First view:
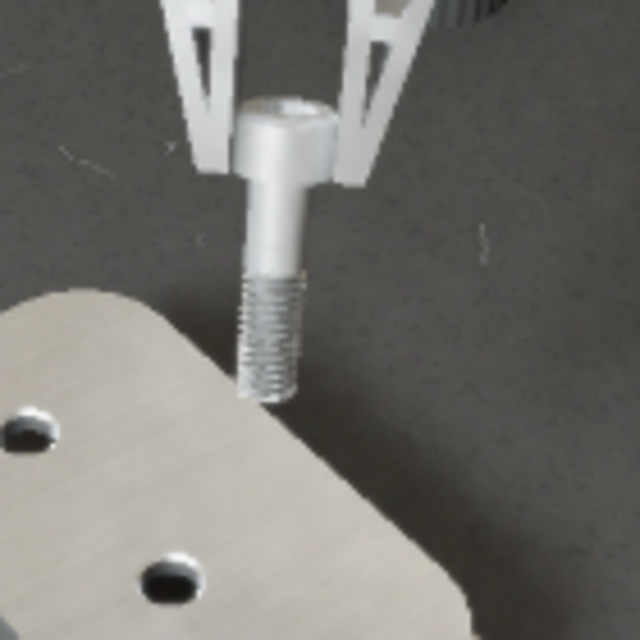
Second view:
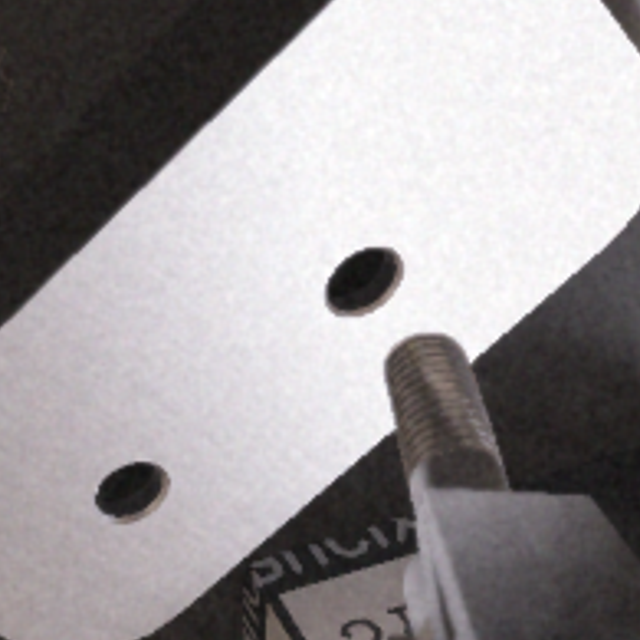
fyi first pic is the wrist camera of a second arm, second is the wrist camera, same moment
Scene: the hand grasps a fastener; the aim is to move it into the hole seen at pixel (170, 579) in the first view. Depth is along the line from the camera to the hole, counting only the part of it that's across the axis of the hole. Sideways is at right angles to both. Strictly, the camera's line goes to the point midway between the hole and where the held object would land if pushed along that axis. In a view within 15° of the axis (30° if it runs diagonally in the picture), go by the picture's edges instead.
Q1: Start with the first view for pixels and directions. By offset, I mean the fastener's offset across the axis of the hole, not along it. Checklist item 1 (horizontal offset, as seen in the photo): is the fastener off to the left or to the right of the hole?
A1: Right

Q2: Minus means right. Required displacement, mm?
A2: 12.3 mm

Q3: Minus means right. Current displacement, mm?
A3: -12.3 mm

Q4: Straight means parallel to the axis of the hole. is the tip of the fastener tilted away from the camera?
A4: no

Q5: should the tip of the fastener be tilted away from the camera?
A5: yes

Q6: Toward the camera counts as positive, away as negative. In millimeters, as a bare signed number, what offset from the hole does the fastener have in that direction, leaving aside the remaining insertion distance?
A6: -8.7

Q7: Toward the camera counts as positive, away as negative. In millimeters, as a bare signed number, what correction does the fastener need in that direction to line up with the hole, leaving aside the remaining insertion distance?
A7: 8.7

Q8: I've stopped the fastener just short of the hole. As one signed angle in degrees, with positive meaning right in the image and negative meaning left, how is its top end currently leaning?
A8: 3°

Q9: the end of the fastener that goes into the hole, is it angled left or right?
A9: left

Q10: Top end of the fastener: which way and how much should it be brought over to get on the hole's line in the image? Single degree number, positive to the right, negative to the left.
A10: -3°
